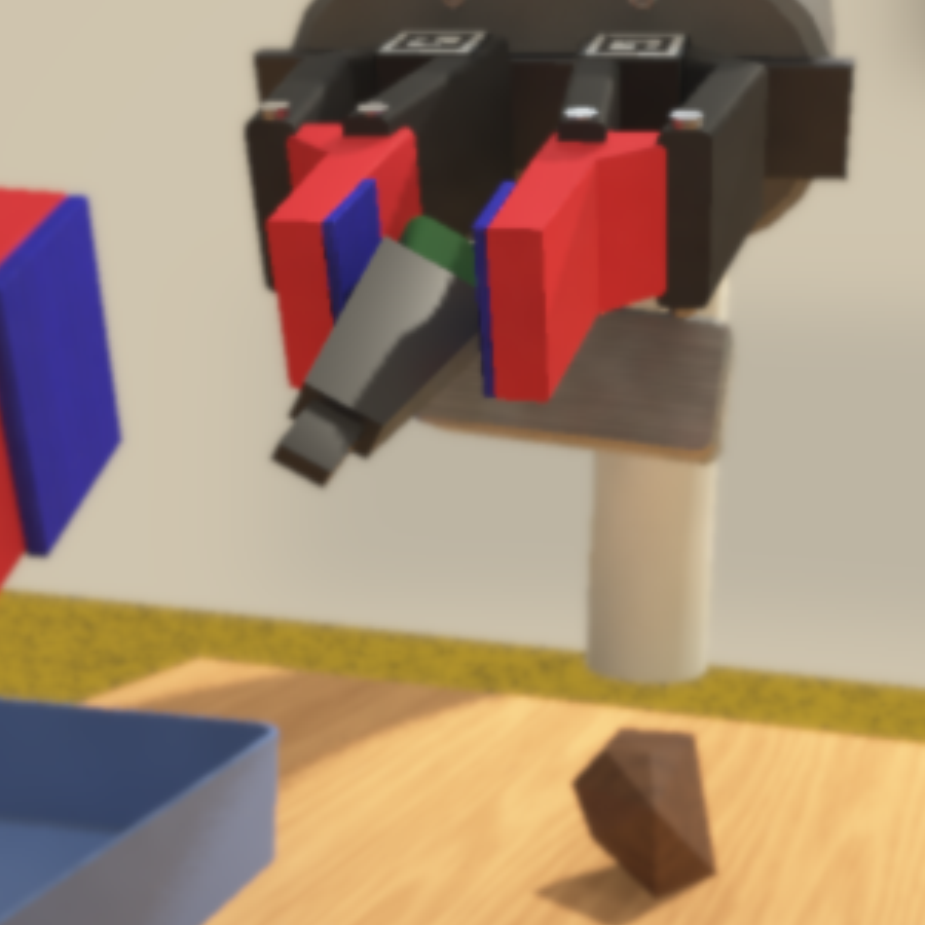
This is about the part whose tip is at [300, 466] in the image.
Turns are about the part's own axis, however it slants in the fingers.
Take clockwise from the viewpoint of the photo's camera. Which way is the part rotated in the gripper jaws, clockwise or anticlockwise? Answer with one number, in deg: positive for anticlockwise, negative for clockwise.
-29
